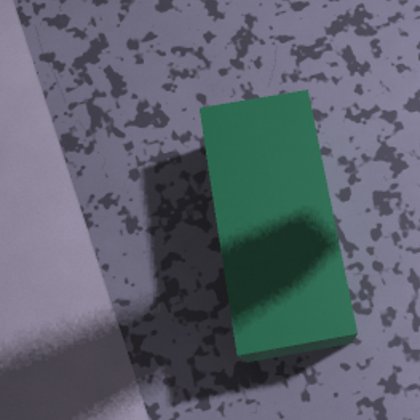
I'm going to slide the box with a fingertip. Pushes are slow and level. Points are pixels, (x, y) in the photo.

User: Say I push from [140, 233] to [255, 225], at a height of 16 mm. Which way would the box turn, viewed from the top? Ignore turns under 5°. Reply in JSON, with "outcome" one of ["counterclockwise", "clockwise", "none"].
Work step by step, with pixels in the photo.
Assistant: In the photo, it goes mostly right.
The center of mass is at [277, 227].
The push's line passes through the center of mass.
Pushing right, through the center of mass, slides it with almost no turn.
Answer: {"outcome": "none"}
